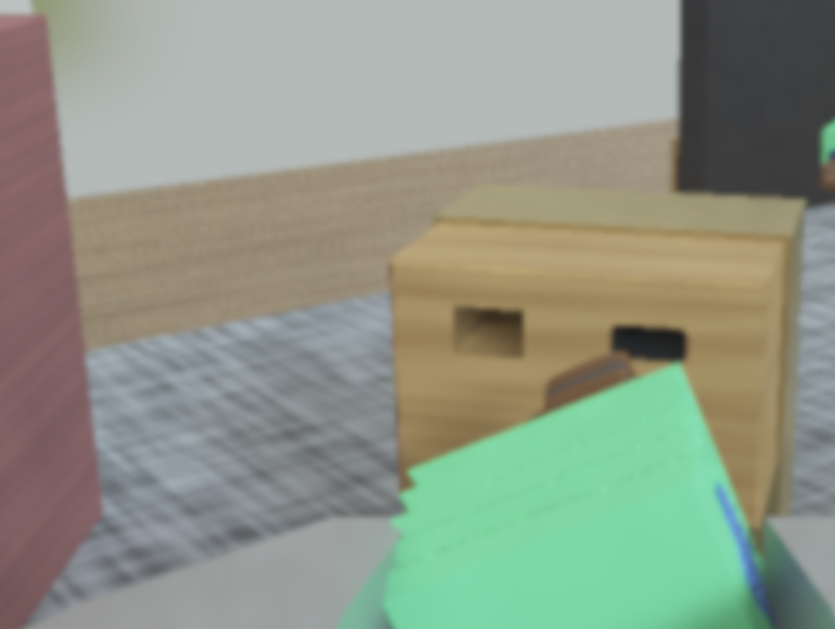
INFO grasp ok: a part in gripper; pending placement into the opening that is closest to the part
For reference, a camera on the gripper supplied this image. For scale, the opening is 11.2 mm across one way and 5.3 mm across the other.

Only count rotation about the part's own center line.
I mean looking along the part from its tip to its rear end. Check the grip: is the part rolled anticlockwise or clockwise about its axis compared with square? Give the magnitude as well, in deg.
23 deg clockwise
